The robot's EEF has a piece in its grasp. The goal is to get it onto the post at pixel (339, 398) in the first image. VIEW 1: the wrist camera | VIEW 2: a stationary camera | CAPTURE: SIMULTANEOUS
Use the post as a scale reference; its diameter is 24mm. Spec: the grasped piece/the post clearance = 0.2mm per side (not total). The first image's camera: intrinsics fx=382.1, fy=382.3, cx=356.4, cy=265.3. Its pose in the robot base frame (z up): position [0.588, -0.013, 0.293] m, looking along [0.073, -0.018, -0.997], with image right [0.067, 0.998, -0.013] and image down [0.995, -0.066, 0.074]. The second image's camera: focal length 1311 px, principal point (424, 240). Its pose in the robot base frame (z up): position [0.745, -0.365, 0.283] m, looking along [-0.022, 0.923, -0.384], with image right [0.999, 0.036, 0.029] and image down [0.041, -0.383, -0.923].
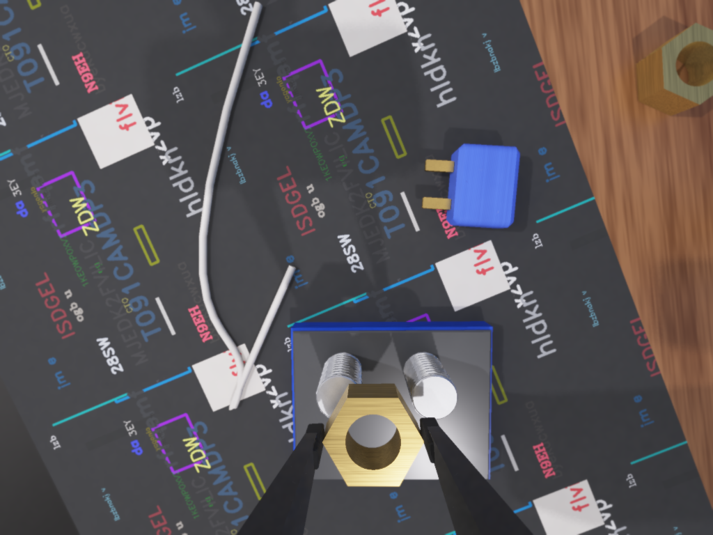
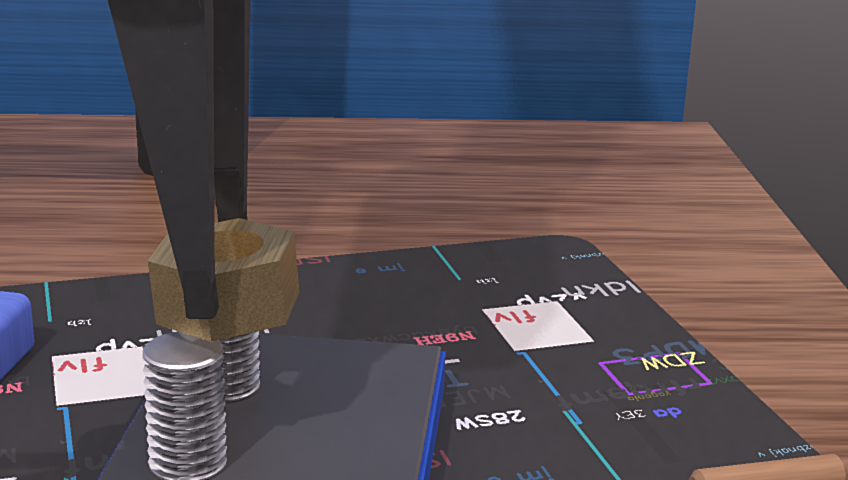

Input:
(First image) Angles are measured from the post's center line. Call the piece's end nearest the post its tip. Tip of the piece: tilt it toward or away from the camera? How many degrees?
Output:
Toward, 4°
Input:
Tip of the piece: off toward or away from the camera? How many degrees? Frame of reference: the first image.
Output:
Away, 4°
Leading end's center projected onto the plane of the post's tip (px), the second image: (229, 325)
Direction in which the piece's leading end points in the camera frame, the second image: [0.04, 0.92, 0.38]
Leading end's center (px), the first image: (372, 422)
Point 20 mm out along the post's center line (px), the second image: (179, 285)
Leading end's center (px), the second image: (229, 308)
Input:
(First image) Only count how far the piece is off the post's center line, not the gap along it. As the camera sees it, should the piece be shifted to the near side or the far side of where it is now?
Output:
the near side
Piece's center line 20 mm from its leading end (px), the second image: (222, 247)
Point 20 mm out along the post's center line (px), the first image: (336, 416)
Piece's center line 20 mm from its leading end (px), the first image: (373, 441)
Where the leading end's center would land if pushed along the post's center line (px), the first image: (371, 417)
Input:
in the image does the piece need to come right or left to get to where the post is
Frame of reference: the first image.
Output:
left
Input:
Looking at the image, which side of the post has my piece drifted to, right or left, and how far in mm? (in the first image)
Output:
Right, 17 mm
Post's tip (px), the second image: (182, 347)
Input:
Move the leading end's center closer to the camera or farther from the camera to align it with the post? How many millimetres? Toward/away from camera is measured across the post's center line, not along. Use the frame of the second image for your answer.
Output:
Closer, 13 mm
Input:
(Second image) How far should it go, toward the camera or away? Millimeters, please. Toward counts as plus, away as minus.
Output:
+13 mm
